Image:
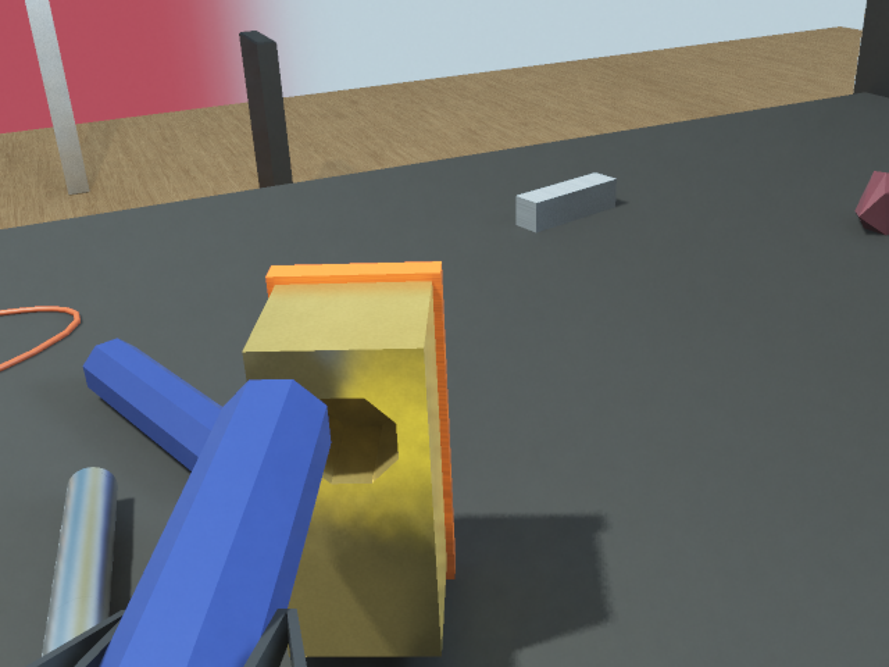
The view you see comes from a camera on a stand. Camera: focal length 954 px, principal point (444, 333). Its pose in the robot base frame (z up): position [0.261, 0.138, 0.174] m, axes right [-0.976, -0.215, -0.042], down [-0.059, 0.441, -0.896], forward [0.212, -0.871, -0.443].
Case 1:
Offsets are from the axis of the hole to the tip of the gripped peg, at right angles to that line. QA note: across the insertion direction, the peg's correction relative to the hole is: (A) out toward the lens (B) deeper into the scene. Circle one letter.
B
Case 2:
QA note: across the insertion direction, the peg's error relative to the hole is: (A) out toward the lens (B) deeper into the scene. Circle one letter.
A
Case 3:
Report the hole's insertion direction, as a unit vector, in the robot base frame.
[0.18, -0.98, 0.00]
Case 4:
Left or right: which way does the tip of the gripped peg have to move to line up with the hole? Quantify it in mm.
14.6 mm right
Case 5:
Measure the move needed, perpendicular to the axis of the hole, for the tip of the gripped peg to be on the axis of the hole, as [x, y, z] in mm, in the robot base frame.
[-12.1, -2.2, -8.9]
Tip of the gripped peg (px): (277, 425)
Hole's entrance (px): (347, 441)
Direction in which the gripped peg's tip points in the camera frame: [0.04, -0.44, 0.90]
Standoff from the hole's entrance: 7.3 mm
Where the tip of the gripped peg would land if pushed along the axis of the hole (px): (284, 406)
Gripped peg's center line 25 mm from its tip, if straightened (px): (249, 500)
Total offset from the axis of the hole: 15.2 mm
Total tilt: 0°
